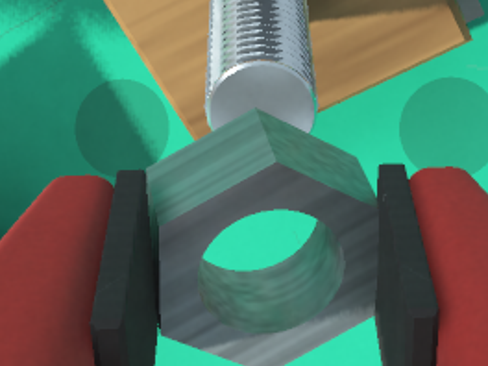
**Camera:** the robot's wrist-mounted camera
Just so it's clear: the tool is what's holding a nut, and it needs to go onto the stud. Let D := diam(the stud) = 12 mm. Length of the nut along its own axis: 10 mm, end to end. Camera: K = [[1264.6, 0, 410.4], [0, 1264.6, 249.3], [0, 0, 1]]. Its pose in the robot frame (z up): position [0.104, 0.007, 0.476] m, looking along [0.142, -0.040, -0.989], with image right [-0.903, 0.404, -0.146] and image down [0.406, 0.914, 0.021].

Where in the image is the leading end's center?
(251,213)
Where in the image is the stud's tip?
(262,112)
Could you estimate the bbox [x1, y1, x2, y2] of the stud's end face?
[206, 62, 317, 160]
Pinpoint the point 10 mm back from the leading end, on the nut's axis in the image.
(271,272)
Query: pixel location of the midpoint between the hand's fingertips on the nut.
(265,246)
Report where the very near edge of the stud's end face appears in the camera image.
(261,62)
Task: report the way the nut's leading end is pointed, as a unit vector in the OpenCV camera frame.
[-0.27, -0.54, 0.80]
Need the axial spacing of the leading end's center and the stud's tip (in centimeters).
1.8
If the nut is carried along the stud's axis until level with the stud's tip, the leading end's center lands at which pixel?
(250,125)
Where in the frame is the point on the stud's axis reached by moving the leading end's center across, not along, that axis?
(265,199)
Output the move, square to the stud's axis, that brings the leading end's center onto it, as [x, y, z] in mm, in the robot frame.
[-1.8, -0.6, 0.4]
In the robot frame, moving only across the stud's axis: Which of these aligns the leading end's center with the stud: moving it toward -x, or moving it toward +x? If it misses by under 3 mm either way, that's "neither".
neither
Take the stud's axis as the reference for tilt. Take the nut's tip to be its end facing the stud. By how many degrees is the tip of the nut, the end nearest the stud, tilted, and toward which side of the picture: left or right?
10° to the left
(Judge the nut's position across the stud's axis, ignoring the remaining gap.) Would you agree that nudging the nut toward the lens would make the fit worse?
No
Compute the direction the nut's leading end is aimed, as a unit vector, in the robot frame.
[0.14, -0.64, -0.76]
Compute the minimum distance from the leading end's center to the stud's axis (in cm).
0.2
